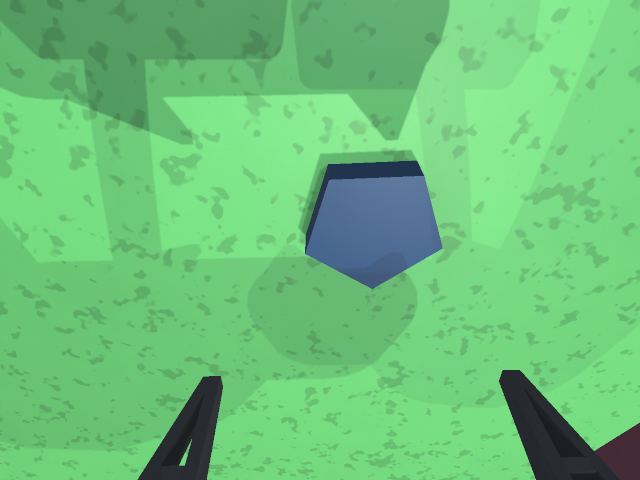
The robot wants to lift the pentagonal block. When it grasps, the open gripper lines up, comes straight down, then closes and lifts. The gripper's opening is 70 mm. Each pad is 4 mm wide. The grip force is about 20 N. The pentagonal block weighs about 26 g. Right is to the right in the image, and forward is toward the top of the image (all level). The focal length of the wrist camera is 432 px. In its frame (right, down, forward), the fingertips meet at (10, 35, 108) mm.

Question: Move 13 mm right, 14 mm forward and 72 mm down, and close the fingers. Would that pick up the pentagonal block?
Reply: No.
